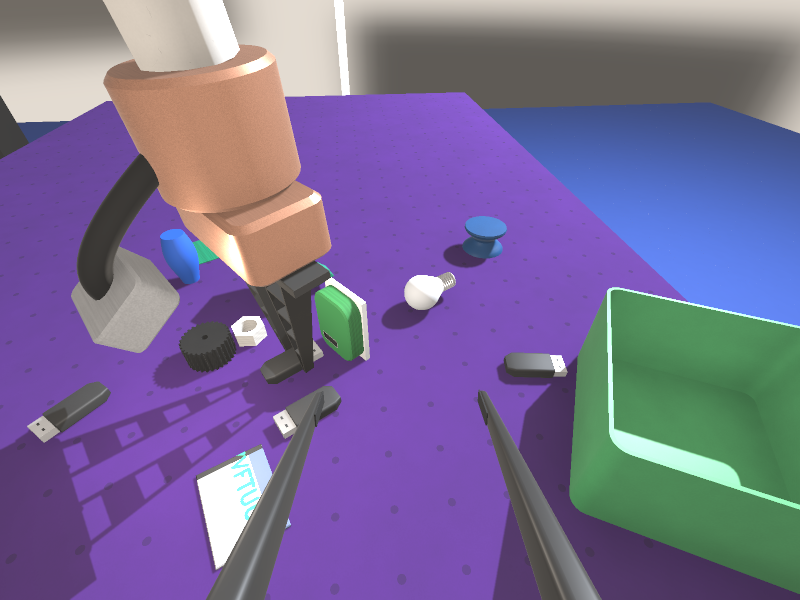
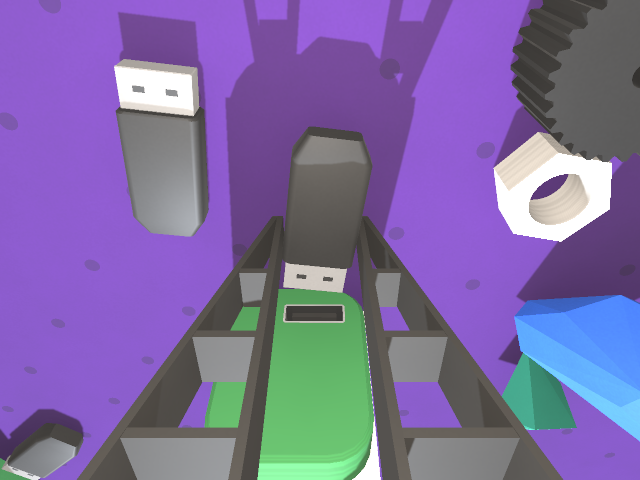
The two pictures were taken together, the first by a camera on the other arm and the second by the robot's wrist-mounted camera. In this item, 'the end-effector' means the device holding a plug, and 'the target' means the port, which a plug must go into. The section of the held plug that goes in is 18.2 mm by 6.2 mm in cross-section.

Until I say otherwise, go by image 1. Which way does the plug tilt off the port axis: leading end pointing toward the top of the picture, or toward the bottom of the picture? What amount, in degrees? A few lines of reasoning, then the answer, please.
Leading end at (318, 347)
30 mm back along its center line: (285, 364)
If it were straight, that would be at (287, 366)
The difference has a component of 2.1 px toward the top of the picture
At about 1.23 px/mm, that's 2.1 / 1.23 = 1.7 mm
Its rear end leans asin(1.7 / 30) = 3° that way, so its leading end points toward the bottom of the picture
So: Down, 3°
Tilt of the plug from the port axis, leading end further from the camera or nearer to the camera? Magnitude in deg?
Nearer, 7°
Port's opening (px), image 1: (330, 339)
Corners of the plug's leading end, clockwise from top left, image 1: (312, 338), (322, 351), (323, 355), (313, 343)
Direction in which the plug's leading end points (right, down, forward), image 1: [0.80, -0.43, 0.42]
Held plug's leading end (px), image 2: (312, 284)
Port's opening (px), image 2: (314, 313)
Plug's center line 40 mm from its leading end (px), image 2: (330, 166)
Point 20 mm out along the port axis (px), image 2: (313, 267)
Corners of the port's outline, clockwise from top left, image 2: (286, 305), (342, 306), (343, 321), (285, 321)
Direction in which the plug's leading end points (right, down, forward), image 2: [-0.12, 0.83, 0.55]
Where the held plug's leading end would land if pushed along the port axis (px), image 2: (313, 313)
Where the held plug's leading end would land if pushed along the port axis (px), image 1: (330, 339)
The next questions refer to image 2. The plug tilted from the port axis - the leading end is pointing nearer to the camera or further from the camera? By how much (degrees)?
Nearer, 3°
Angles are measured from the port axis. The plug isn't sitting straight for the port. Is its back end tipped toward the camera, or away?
Away
